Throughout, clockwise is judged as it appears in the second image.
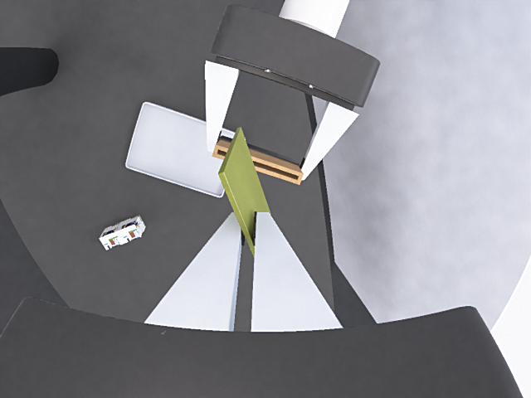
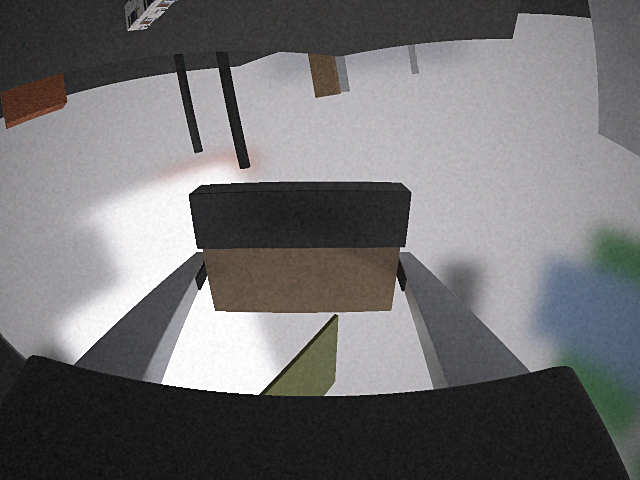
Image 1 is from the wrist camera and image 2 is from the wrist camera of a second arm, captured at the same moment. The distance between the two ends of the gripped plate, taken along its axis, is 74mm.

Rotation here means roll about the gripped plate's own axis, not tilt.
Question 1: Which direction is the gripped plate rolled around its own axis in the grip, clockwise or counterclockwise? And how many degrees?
17° clockwise
